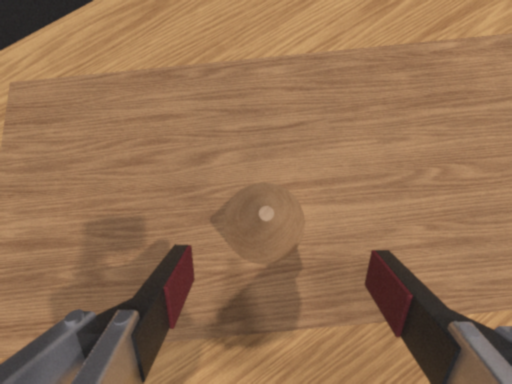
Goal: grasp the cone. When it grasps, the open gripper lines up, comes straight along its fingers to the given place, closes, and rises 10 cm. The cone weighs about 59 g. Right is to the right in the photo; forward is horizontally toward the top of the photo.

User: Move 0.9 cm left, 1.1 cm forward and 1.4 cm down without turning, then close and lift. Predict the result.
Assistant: It slips out of the fingers as they lift.

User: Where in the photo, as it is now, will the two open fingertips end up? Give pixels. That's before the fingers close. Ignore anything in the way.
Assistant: (187, 239) and (339, 243)

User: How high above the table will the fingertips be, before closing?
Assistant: 4.9 cm
